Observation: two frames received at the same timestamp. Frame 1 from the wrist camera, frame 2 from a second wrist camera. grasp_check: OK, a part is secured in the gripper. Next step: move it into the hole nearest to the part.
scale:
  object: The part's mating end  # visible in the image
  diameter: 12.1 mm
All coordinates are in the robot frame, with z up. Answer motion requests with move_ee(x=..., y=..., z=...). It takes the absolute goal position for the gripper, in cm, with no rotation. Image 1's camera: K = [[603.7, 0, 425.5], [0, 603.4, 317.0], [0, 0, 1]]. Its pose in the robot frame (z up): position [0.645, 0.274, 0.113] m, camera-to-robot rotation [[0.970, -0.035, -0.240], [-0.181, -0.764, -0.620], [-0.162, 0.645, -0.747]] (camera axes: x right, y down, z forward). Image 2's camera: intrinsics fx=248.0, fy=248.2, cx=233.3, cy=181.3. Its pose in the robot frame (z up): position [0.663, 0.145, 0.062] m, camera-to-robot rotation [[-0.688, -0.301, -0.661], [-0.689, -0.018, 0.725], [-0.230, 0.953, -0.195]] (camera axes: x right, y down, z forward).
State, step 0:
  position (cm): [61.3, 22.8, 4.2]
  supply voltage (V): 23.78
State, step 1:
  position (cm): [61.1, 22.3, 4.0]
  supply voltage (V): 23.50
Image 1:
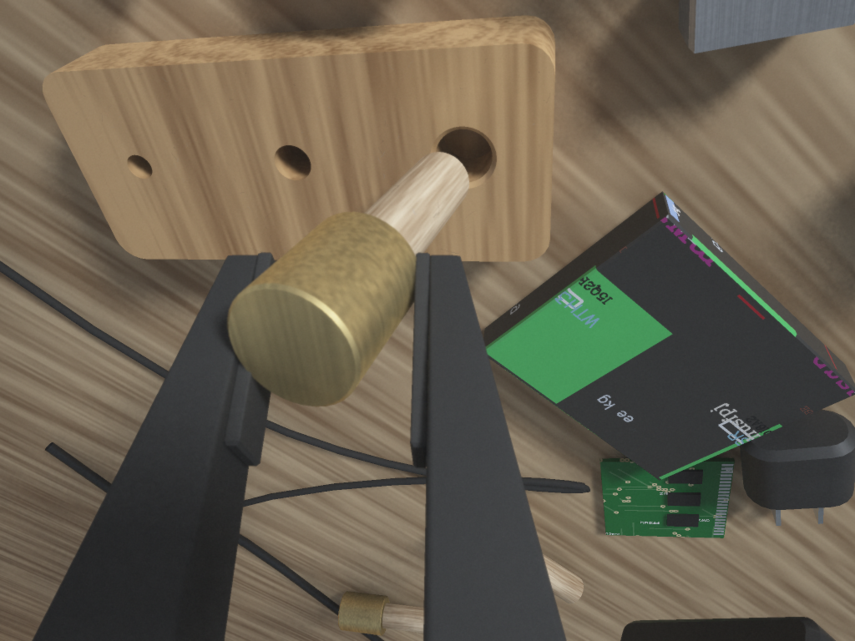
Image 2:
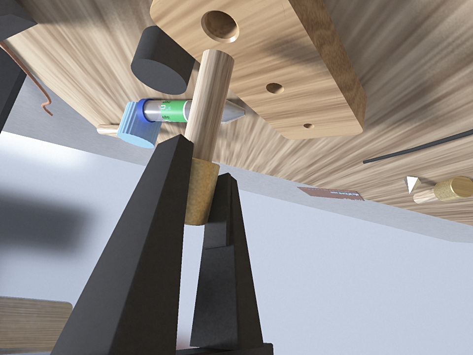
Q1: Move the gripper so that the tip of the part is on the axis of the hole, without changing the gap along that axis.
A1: move_ee(x=61.4, y=22.2, z=4.0)

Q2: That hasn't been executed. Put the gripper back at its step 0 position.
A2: move_ee(x=61.3, y=22.8, z=4.2)
